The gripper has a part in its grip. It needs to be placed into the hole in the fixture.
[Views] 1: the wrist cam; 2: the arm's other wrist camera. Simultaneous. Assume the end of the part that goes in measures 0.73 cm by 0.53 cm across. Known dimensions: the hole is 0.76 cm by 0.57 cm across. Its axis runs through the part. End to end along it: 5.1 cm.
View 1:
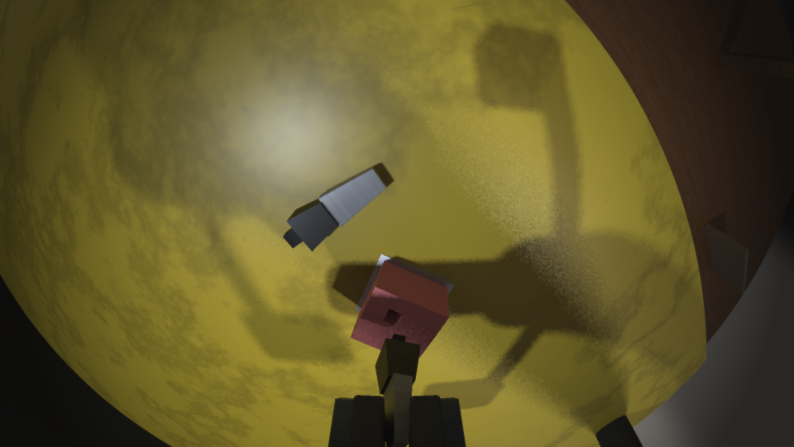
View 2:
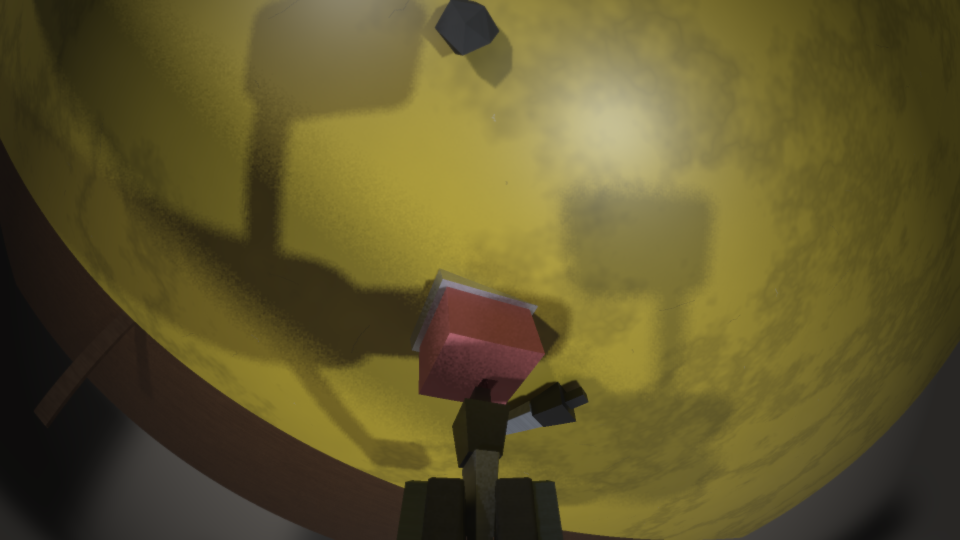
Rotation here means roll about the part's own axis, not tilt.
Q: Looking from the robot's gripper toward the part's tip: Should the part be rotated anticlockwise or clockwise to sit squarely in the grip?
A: anticlockwise
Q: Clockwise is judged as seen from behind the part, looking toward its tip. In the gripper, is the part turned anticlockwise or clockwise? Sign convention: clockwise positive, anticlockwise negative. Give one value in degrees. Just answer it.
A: 16
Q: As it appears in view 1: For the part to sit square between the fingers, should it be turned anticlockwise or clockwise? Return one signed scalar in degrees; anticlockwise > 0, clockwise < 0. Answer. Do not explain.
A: 16
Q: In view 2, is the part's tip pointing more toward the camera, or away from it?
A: away
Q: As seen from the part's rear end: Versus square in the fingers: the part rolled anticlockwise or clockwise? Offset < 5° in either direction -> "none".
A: clockwise
